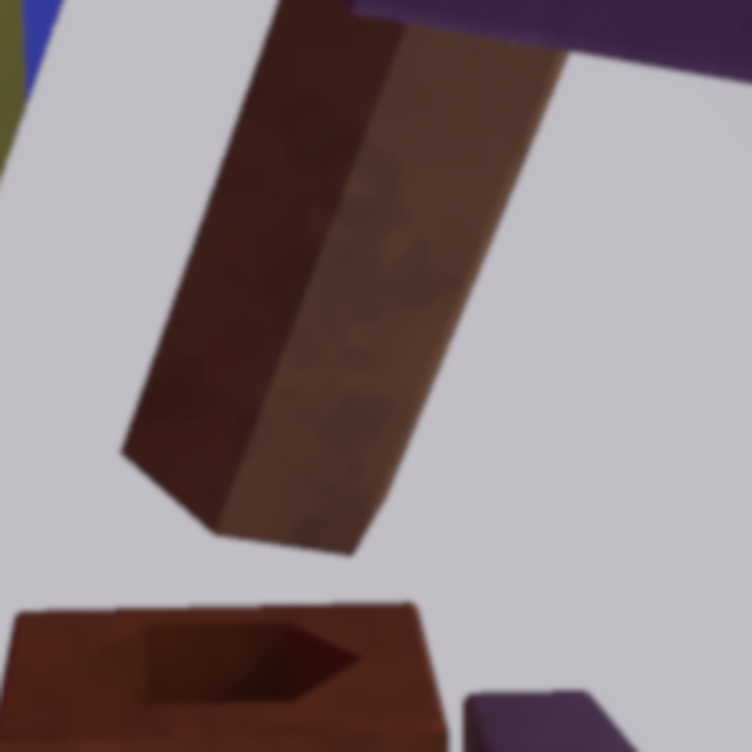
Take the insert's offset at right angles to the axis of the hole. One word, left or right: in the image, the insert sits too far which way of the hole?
right
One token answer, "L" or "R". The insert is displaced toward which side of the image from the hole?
R
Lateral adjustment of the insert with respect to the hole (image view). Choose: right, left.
Left
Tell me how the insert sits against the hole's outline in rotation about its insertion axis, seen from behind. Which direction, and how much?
Counterclockwise, 14 degrees
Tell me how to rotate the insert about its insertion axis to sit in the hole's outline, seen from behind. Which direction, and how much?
Clockwise, 14 degrees
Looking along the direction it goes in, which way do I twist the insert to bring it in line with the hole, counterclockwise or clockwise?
Twist it 14° clockwise.
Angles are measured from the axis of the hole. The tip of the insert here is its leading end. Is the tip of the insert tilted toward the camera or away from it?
away
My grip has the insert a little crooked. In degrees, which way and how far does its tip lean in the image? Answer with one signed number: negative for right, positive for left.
19°
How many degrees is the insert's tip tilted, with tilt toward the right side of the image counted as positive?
-19°
